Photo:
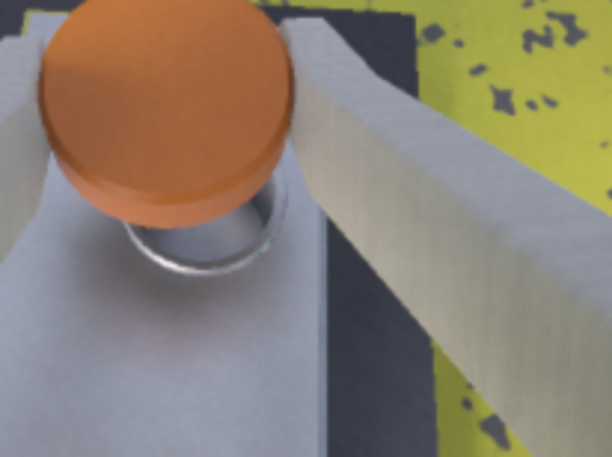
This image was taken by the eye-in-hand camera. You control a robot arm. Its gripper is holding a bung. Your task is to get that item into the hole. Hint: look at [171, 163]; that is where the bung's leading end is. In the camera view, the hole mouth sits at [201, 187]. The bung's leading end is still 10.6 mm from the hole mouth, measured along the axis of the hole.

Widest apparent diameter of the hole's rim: 148 px
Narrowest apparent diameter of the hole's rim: 139 px
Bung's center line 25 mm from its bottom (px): [165, 84]
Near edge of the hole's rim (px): [204, 260]
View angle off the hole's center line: 21°
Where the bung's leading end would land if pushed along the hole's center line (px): [172, 189]
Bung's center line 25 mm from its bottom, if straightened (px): [165, 84]
